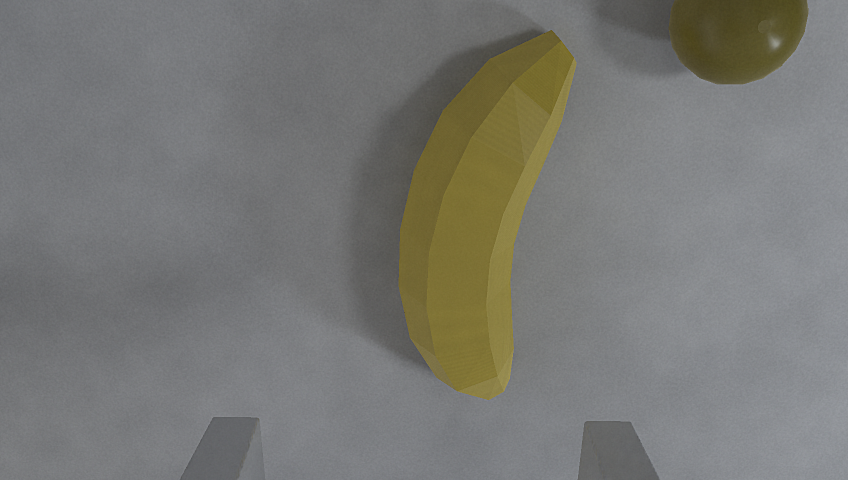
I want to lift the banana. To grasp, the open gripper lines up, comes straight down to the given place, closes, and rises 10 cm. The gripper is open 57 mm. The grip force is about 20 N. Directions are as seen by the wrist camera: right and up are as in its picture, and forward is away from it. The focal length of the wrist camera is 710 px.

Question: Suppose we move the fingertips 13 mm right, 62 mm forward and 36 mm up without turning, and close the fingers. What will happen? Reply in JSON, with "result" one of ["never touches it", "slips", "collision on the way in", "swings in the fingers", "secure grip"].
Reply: {"result": "never touches it"}

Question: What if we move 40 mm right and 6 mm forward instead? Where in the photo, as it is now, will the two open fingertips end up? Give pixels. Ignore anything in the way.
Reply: (483, 455) and (785, 458)

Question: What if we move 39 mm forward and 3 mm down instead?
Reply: (301, 426) and (542, 429)

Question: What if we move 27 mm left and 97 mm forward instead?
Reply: (248, 368) and (428, 370)
